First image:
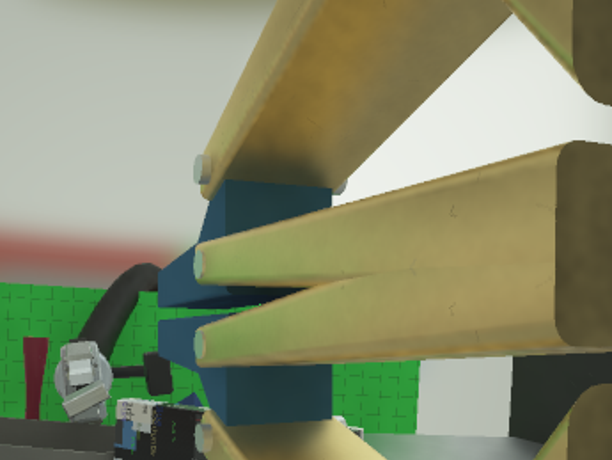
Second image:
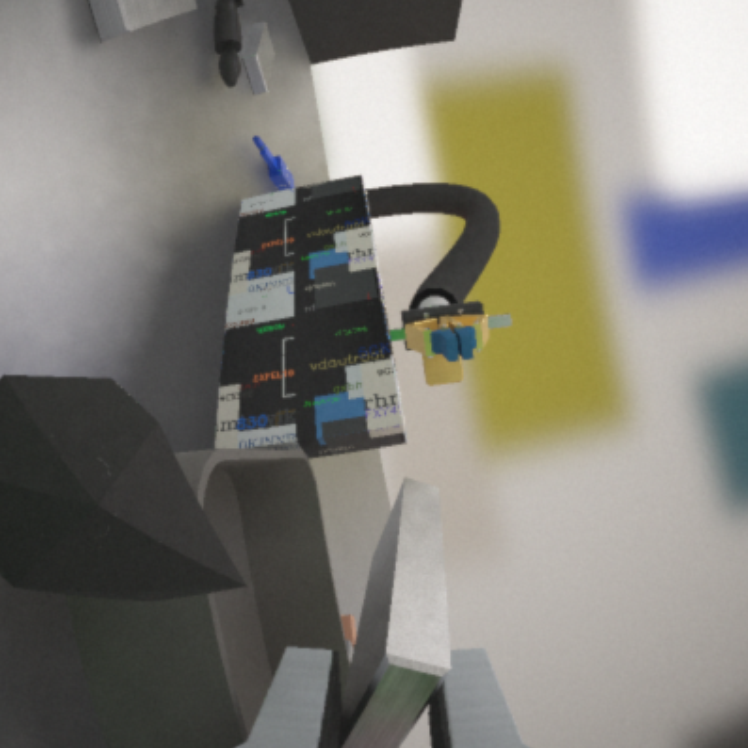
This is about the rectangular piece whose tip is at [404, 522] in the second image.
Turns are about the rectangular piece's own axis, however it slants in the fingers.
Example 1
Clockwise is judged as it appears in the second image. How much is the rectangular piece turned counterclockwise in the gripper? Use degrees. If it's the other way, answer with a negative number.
-19
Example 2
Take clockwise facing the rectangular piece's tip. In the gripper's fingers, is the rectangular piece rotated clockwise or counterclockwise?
counterclockwise
